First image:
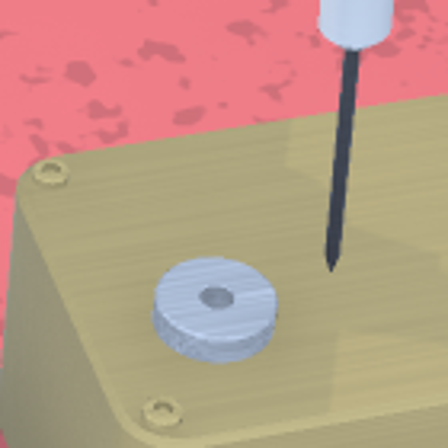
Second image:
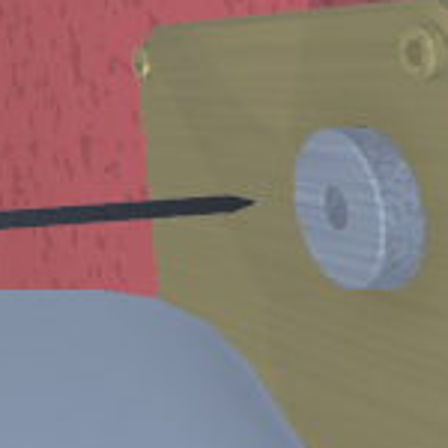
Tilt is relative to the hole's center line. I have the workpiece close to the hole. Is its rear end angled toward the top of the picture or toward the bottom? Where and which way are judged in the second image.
Bottom

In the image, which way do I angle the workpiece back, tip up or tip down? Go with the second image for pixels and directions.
Tip down

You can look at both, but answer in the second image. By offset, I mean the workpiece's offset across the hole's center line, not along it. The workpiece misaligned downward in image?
No

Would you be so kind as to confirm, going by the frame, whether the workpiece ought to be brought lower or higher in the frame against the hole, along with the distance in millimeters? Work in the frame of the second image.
Lower, 0.9 mm

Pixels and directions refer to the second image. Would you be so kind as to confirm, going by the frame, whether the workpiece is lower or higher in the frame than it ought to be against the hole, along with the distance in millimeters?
Higher, 0.9 mm

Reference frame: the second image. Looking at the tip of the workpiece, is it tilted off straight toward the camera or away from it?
Away

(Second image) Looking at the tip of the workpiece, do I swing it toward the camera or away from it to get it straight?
Toward

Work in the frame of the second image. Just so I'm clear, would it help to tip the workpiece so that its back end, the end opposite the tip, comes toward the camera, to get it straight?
No

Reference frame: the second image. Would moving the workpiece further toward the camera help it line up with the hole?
Yes
